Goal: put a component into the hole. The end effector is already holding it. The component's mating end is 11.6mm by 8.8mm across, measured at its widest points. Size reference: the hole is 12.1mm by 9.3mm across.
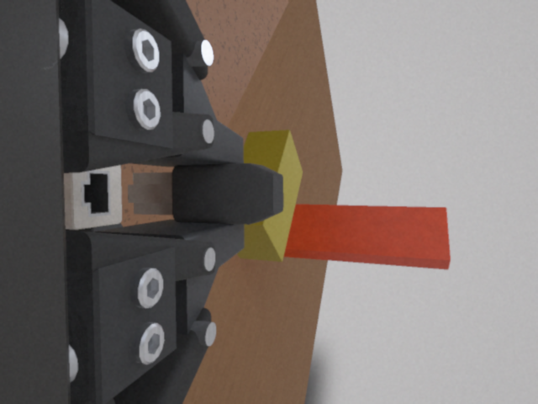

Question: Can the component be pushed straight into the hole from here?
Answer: Yes. It's lined up and straight, so guide it straight in.
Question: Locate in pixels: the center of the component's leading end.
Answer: [140, 193]
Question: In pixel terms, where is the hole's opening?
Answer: [99, 193]
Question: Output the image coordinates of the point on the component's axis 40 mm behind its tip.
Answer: [271, 193]
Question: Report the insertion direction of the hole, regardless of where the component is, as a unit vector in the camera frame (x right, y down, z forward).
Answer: [-0.95, -0.01, 0.32]
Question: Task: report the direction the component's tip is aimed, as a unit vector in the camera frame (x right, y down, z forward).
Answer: [-0.95, -0.01, 0.32]
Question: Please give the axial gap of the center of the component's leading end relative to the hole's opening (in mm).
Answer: 15.0 mm
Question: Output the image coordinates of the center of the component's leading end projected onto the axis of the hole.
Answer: [140, 193]
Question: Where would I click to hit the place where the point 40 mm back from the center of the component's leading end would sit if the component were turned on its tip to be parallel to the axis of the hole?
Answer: [271, 193]
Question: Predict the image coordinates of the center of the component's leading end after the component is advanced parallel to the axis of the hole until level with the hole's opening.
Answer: [99, 193]
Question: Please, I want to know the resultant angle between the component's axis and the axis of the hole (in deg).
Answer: 0°
